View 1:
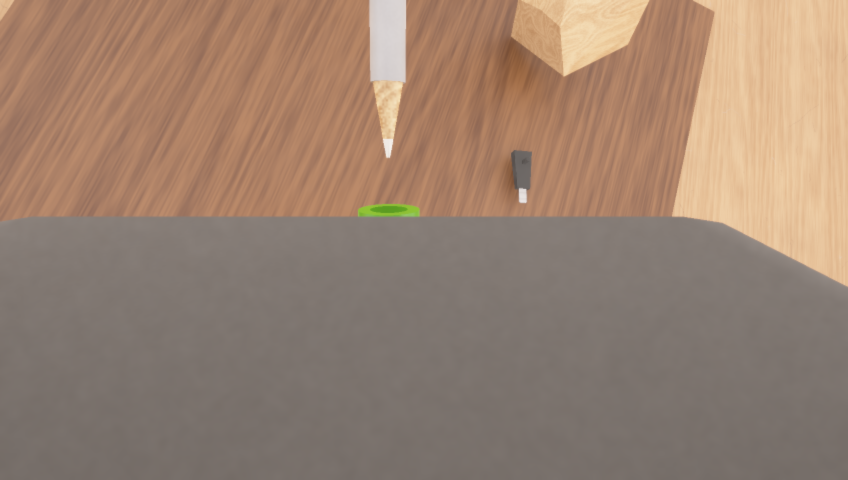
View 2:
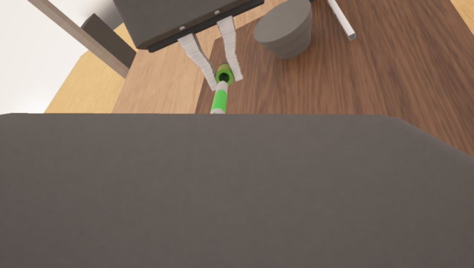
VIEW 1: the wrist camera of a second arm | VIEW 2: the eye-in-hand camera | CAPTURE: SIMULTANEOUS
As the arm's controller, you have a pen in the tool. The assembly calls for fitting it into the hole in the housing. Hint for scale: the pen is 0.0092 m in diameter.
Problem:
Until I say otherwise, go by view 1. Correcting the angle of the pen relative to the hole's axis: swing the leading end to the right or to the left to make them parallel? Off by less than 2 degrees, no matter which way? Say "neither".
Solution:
neither
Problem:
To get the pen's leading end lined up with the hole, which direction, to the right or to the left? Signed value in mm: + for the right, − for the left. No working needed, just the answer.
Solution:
0
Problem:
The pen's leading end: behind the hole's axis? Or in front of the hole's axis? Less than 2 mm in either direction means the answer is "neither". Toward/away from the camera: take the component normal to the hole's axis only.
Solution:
neither
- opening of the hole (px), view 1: [388, 209]
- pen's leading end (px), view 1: [388, 157]
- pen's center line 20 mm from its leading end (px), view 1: [387, 79]
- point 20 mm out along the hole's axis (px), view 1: [387, 136]
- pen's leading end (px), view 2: [223, 81]
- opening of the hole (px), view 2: [224, 78]
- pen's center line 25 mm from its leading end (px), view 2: [222, 88]
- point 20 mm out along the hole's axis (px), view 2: [223, 82]
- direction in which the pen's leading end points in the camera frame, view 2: [-0.01, -0.43, 0.90]
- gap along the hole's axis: 14 mm
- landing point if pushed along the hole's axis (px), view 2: [224, 78]
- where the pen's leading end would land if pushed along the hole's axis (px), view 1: [389, 209]
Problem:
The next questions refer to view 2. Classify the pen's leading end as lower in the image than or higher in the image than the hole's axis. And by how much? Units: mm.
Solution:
0 mm
